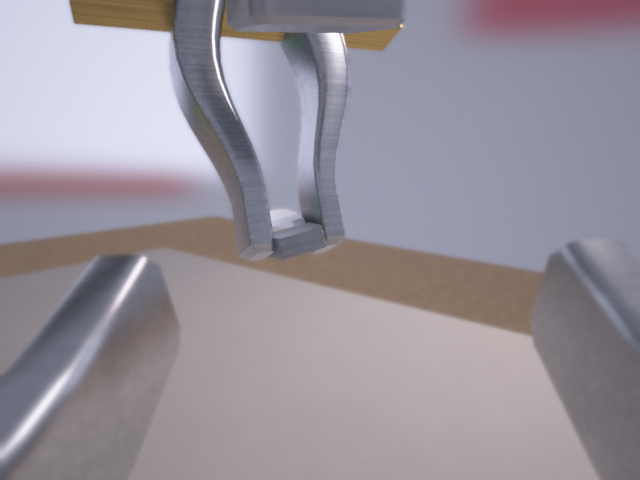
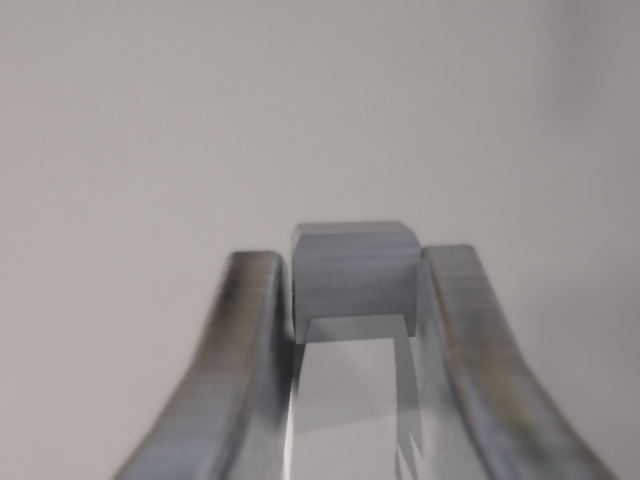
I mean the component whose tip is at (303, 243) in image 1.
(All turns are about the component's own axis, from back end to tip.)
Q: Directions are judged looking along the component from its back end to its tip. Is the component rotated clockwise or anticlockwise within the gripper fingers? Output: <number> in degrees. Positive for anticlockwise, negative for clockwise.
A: -10
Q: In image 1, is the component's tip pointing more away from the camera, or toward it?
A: toward
